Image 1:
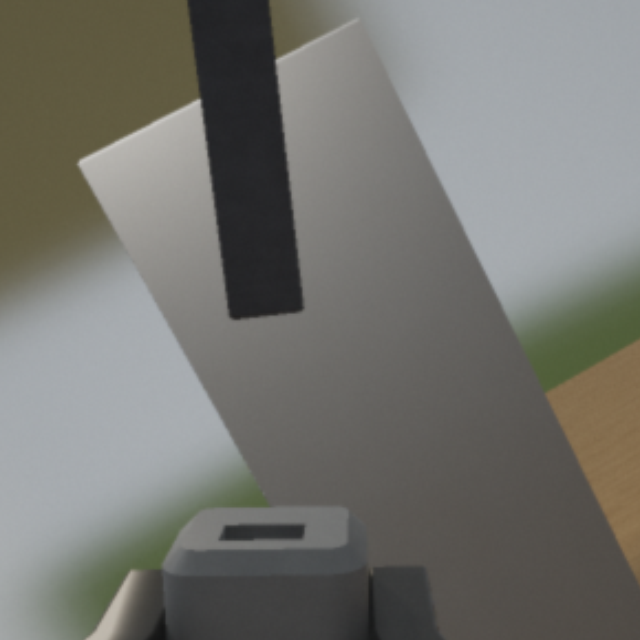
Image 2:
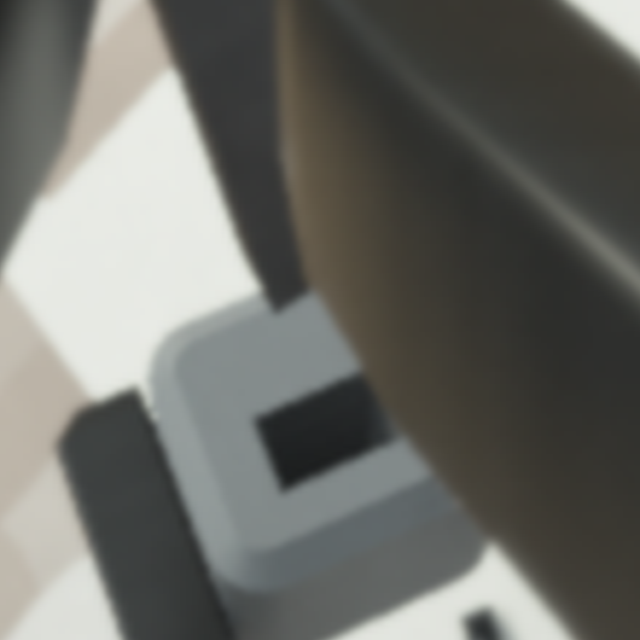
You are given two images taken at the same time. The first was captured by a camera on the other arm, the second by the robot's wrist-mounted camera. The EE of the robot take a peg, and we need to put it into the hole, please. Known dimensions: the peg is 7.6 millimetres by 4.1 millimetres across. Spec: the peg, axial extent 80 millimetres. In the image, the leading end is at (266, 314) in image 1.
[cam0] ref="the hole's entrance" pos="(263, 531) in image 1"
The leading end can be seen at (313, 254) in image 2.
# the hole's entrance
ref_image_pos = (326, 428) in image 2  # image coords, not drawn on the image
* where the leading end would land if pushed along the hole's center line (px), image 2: (318, 372)
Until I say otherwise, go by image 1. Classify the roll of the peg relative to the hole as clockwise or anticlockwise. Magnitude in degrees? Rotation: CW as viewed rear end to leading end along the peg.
6° anticlockwise
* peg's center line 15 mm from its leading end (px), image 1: (248, 162)
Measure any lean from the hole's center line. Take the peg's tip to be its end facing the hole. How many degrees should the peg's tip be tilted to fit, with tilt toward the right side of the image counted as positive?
-5°
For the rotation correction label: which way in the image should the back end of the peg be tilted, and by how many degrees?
Right, 5°
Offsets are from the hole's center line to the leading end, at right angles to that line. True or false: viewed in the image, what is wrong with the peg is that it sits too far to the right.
True
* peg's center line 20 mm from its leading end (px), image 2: (278, 134)
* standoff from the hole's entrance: 22.1 mm
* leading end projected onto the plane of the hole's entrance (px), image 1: (274, 521)
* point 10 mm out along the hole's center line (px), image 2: (324, 380)
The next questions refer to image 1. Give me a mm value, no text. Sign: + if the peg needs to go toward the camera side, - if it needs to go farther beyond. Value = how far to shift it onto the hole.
3.4
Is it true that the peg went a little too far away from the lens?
Yes
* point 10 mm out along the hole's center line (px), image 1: (259, 438)
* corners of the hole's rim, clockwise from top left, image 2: (251, 418), (370, 365), (403, 438), (281, 494)
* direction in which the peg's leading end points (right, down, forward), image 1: [0.11, 0.97, 0.23]
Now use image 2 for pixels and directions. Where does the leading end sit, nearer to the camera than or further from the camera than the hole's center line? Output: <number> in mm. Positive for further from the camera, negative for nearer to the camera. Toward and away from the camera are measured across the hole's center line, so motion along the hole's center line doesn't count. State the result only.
3.6
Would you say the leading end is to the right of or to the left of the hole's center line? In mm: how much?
0.4 mm left
